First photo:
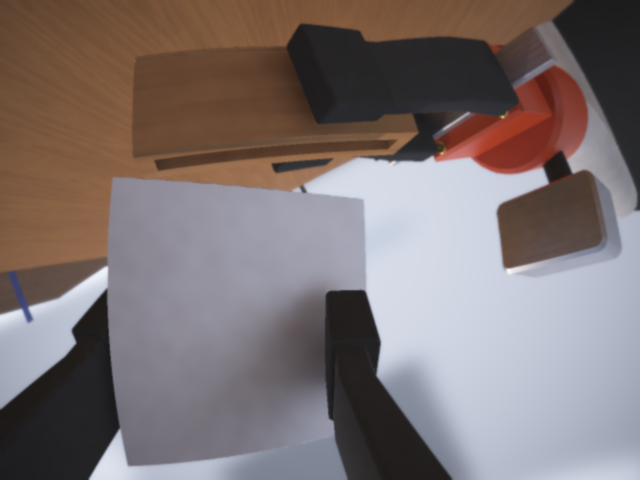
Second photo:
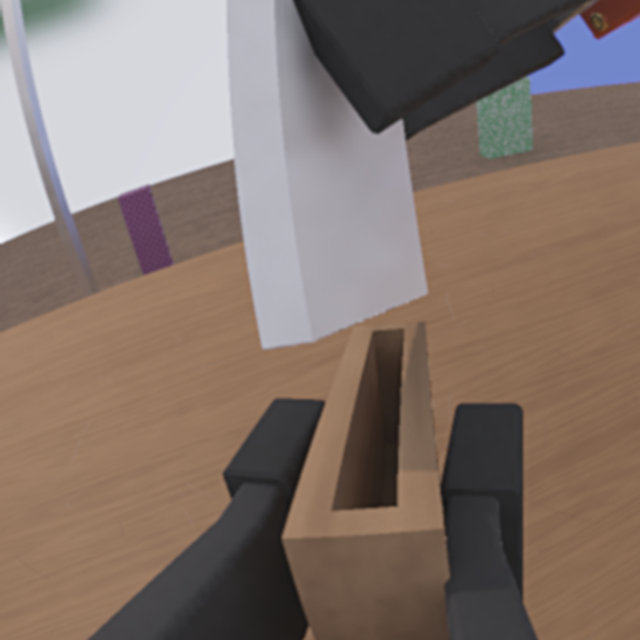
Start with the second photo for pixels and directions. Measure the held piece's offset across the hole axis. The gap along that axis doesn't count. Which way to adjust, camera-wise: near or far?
Near.
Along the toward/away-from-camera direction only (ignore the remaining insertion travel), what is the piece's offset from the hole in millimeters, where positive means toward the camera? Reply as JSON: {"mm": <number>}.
{"mm": -10.5}
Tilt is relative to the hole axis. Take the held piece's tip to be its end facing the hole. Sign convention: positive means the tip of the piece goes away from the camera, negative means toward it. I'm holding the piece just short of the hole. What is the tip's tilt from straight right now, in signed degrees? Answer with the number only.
-10.1
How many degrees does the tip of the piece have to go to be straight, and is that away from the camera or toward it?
10.1°, away from the camera
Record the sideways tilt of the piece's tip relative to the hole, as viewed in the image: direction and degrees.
Right, 4.4°
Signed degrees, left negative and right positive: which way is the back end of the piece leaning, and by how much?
-4.4°
